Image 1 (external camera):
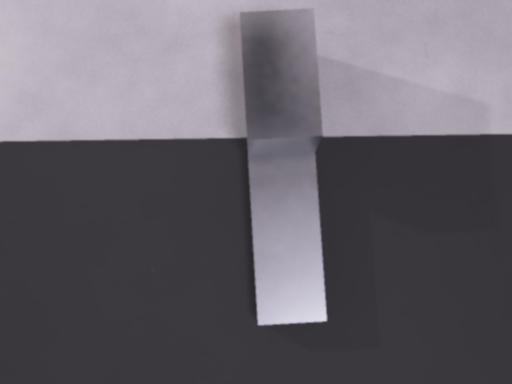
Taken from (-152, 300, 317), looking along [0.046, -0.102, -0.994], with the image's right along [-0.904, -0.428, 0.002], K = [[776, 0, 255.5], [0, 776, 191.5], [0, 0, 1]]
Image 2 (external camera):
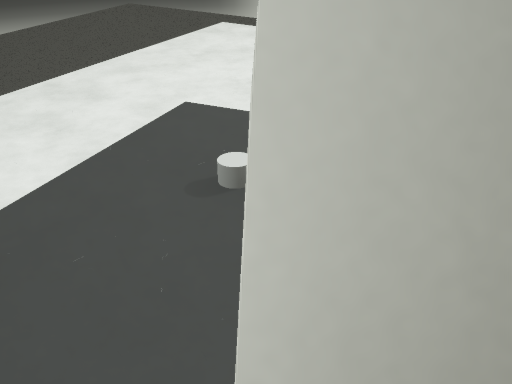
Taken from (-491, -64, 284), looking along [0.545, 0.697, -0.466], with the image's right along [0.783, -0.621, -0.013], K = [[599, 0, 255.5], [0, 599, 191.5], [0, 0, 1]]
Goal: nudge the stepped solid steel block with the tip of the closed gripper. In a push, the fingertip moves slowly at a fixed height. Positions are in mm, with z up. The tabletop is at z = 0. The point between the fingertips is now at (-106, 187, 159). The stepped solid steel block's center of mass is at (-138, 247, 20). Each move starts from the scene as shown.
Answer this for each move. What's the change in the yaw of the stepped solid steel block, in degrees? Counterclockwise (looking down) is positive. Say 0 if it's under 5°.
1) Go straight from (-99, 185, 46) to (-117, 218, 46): 0
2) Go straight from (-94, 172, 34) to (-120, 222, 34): 0
